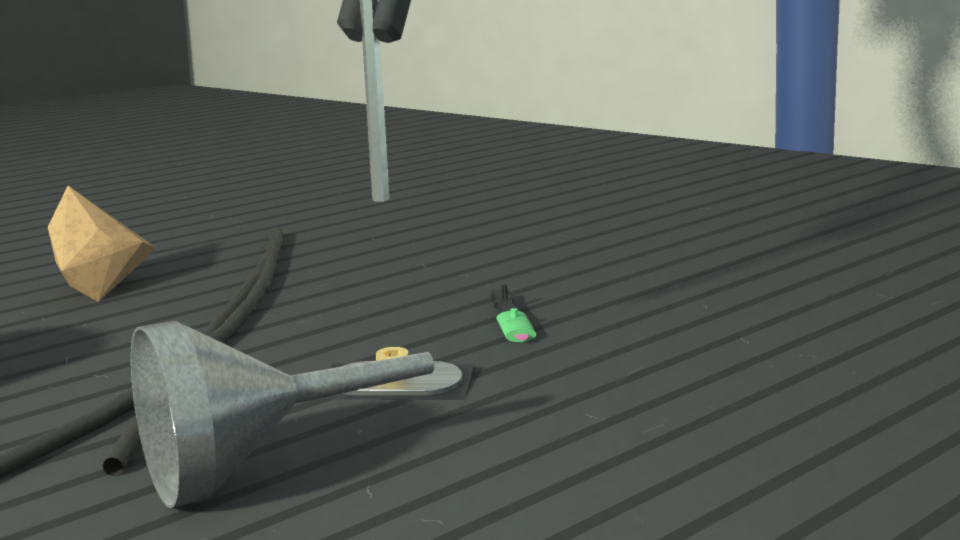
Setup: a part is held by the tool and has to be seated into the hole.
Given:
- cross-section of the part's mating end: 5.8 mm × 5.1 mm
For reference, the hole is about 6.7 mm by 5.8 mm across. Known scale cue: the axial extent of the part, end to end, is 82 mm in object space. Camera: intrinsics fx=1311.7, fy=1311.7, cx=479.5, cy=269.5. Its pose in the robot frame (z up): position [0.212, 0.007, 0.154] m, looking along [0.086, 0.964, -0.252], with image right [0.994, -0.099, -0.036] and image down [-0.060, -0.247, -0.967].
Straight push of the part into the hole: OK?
Yes. It's lined up and straight, so guide it straight in.

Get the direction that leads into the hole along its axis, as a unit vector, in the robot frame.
[0.02, 0.08, -1.00]

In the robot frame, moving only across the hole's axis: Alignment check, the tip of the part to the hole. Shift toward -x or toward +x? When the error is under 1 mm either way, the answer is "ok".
ok

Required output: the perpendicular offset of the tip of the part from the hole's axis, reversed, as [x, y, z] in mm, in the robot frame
[0.0, 0.0, 0.0]

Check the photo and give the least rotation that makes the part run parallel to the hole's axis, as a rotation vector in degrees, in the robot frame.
[0, -1, 0]
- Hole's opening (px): (392, 353)
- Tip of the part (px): (381, 200)
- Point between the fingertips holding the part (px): (367, 35)
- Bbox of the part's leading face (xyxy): [372, 198, 389, 202]
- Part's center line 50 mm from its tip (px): (371, 51)
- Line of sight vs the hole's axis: 67 degrees
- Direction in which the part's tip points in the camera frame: [0.03, 0.94, 0.33]
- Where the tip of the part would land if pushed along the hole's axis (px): (392, 353)
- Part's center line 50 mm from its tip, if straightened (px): (370, 51)
